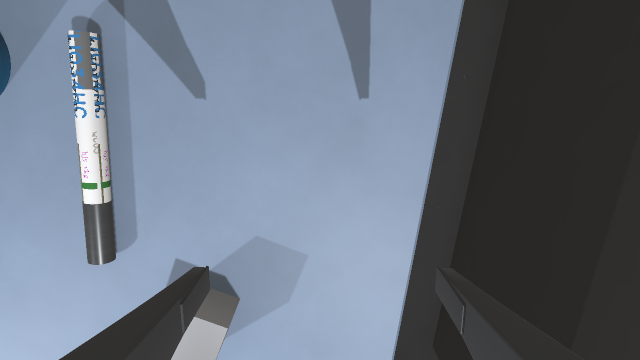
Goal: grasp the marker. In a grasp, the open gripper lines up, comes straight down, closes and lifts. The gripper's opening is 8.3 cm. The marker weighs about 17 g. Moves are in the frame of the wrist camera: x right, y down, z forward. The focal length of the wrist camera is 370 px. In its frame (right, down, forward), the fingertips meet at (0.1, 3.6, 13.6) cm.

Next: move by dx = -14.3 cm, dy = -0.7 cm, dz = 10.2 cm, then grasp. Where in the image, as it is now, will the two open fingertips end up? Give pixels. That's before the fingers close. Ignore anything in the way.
(34, 225) and (163, 225)

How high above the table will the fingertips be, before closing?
0.8 cm

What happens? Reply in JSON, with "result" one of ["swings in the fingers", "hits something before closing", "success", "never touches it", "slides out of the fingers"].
{"result": "success"}
